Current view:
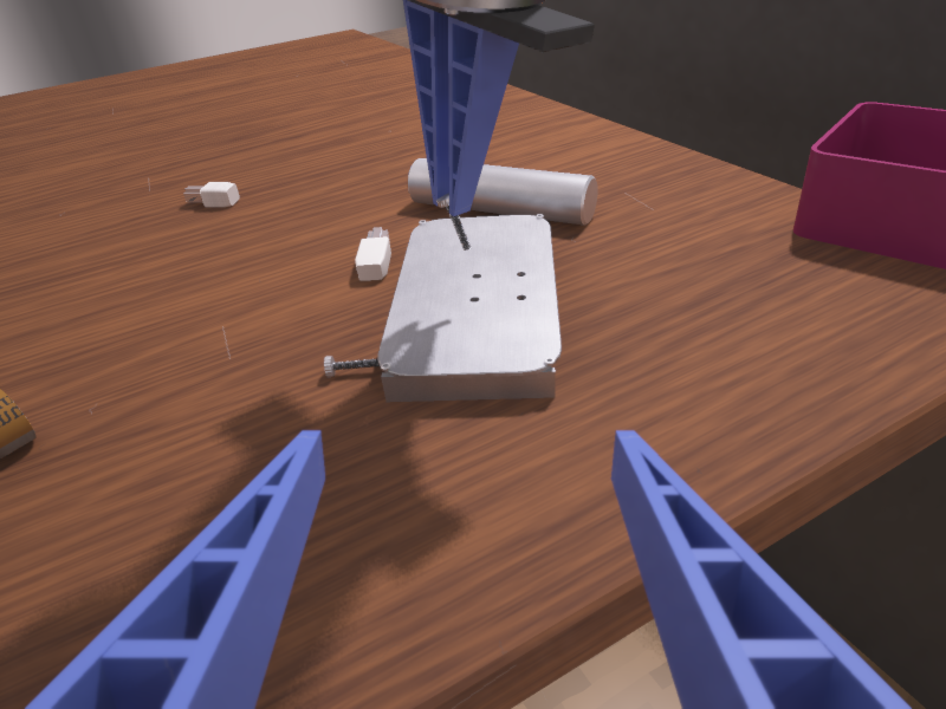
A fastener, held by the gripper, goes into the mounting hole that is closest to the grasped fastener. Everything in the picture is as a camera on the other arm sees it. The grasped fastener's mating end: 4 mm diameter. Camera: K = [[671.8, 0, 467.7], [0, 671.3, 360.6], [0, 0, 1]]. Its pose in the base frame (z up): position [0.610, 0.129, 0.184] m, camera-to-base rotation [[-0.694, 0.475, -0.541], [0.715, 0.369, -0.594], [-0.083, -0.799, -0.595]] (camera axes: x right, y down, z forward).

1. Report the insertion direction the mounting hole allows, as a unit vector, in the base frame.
[0.00, 0.00, -1.00]

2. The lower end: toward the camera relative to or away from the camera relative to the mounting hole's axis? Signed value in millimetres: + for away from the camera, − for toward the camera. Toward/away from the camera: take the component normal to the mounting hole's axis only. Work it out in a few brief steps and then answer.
Lower end at [467, 249], mounting hole at [474, 299]
Gap along the axis ≈ 27.9 mm
Pushed straight in, it lands at [472, 301]
Its miss has a component of 2.0 px toward the camera
Scale that way ≈ 1.1 px/mm
Offset = 2.0 / 1.1 = 1.8 mm
So: -1.8

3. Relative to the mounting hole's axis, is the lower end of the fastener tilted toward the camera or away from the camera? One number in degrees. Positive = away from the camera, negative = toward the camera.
-9

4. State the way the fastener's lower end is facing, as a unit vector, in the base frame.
[-0.10, 0.30, -0.95]

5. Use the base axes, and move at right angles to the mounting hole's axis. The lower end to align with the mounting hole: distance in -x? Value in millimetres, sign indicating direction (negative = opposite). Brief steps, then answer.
Move right ≈ 1.1 mm, along [-0.73, 0.69, 0.00]
Move away from the camera ≈ 1.8 mm, along [-0.69, -0.73, 0.00]
x: 1.1 × -0.73 + 1.8 × -0.69 = -2.0 mm
So: +2.0

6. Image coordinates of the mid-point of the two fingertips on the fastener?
[451, 207]

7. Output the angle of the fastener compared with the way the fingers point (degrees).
28

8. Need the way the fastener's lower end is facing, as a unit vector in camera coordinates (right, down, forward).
[0.36, 0.82, 0.44]

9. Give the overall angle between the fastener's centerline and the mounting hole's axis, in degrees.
18
